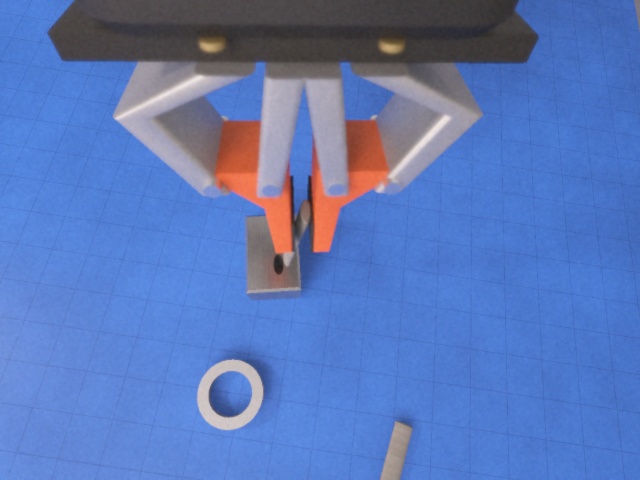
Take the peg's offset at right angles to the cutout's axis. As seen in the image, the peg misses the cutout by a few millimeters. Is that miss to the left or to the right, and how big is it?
To the right, 4.3 mm
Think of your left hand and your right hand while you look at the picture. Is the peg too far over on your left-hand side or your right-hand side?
It's too far over on the right-hand side.
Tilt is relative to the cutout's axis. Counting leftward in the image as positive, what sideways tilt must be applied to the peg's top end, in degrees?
8°
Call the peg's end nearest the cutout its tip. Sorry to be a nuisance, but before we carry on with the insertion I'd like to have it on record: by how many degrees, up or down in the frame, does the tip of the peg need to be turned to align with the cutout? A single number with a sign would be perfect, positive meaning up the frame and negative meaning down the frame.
+2°
